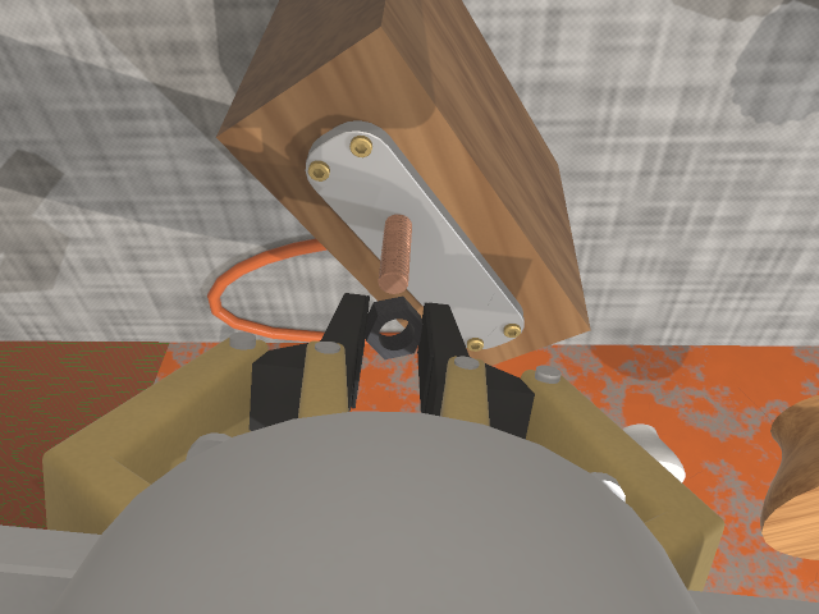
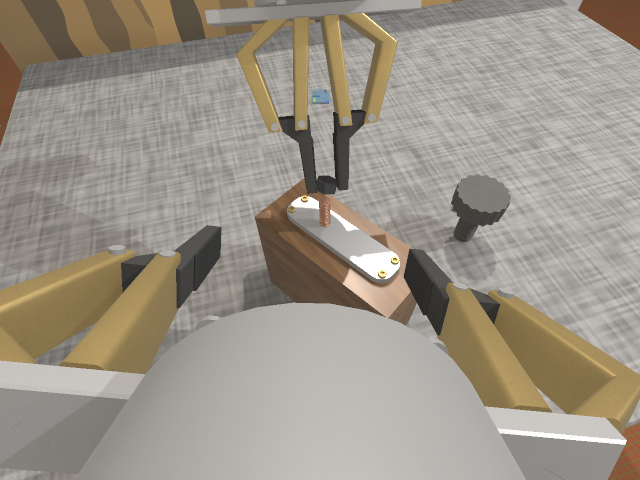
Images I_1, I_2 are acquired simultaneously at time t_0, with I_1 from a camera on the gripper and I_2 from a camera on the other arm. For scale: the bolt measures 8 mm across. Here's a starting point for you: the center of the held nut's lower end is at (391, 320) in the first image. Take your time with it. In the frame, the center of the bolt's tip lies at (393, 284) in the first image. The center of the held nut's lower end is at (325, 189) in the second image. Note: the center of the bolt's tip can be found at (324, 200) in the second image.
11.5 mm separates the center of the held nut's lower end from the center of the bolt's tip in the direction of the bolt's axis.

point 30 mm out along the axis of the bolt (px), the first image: (384, 377)
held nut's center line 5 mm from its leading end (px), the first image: (395, 331)
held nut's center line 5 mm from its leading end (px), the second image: (327, 182)
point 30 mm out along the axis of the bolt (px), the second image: (324, 167)
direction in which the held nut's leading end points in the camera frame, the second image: [-0.18, 0.81, 0.56]
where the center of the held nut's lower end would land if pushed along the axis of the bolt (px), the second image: (325, 201)
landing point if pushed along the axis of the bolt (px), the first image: (394, 287)
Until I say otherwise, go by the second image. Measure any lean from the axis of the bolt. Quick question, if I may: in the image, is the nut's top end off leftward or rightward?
It is off 10.5° rightward.
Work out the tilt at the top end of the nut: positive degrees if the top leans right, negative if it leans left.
+10.5°
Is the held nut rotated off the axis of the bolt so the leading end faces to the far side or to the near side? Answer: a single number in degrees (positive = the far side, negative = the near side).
-19.9
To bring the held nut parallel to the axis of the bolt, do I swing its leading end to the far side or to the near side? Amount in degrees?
far side, 19.9°
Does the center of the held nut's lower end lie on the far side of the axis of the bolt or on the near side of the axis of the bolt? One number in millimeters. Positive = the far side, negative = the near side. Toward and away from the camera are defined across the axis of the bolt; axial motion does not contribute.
-1.2
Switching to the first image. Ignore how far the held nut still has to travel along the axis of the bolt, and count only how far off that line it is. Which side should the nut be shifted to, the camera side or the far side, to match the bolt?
The camera side, 1.2 mm.
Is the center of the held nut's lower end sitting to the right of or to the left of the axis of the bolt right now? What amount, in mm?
right, 0.3 mm
